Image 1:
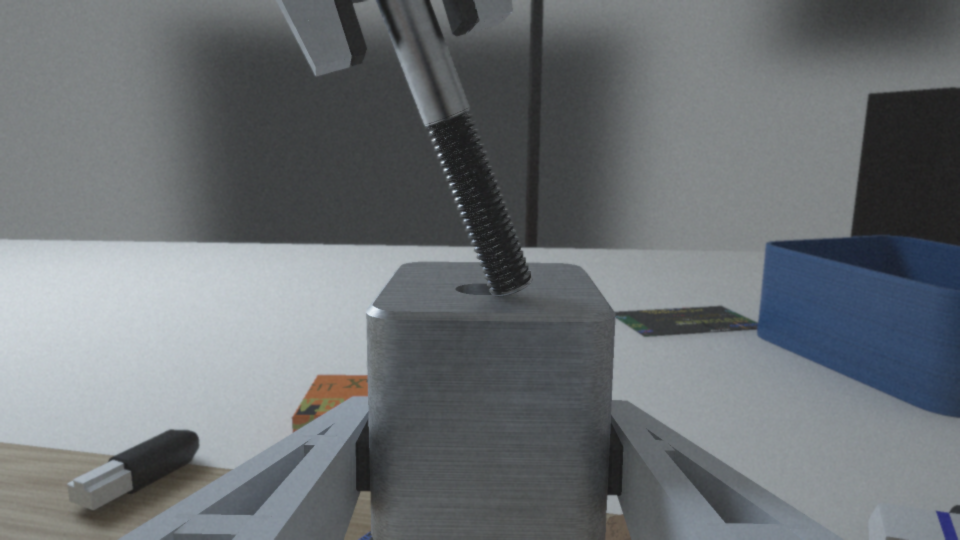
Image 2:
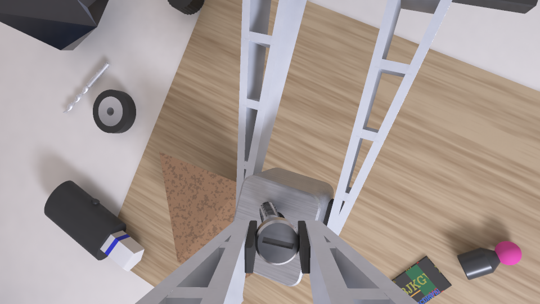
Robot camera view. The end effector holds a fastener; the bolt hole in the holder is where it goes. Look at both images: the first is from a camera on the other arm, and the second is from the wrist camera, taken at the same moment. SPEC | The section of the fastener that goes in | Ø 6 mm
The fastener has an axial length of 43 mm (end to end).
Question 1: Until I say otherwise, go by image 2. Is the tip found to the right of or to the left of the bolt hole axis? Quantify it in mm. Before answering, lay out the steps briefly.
Tip at (267, 209), bolt hole at (275, 221)
Gap along the axis ≈ 1.1 mm
Pushed straight in, it lands at (268, 208)
Its miss has a component of 7.2 px left
Scale that way ≈ 2.66 px/mm
Offset = 7.2 / 2.66 = 2.7 mm
Answer: 2.7 mm left
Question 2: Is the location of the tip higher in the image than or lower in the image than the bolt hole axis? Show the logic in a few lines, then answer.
Tip at (267, 209), bolt hole at (275, 221)
Gap along the axis ≈ 1.1 mm
Pushed straight in, it lands at (268, 208)
Its miss has a component of 12.3 px toward the top of the picture
Scale that way ≈ 2.76 px/mm
Offset = 12.3 / 2.76 = 4.5 mm
Answer: higher
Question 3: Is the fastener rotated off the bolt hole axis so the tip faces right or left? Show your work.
Tip at (267, 209)
30 mm back along its center line: (274, 230)
If it were straight, that would be at (234, 230)
The difference has a component of 37.5 px right
At about 3.34 px/mm, that's 37.5 / 3.34 = 11.2 mm
Its tail end leans asin(11.2 / 30) = 22° that way, so its tip points left
Answer: left
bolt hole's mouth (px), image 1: (483, 289)
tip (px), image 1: (512, 286)
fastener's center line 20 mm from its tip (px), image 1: (456, 139)
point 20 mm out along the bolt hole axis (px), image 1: (484, 137)
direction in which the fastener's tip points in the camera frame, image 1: [0.35, 0.89, 0.28]
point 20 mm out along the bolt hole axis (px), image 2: (256, 236)
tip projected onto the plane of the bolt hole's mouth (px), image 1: (512, 295)
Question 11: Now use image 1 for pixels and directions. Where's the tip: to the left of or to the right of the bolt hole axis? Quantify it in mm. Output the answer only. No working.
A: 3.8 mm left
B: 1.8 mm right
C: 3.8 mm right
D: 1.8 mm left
C
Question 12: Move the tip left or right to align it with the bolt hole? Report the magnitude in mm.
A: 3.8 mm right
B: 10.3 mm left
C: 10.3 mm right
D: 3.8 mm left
D
